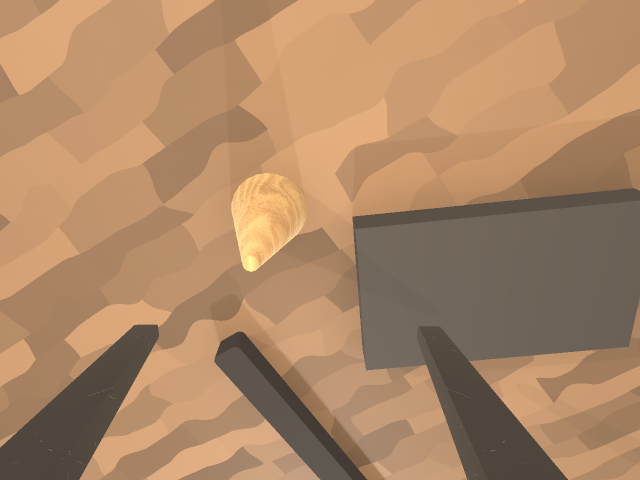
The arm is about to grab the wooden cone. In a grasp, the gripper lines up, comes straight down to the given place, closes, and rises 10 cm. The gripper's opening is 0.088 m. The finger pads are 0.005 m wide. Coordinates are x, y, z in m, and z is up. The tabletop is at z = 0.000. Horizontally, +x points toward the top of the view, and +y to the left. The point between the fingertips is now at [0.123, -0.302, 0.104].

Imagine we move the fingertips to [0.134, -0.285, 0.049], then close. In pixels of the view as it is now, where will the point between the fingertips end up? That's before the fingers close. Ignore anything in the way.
[258, 240]

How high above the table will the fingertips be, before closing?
0.049 m

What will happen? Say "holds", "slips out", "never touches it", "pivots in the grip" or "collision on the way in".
holds

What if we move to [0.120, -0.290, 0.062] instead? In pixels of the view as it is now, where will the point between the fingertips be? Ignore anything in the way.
[268, 281]

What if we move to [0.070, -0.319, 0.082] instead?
[333, 403]

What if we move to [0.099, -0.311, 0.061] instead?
[315, 321]

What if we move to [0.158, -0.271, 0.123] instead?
[164, 263]

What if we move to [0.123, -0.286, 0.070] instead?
[256, 284]

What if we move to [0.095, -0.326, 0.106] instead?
[358, 401]

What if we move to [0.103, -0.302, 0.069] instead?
[294, 323]

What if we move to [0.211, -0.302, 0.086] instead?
[283, 48]
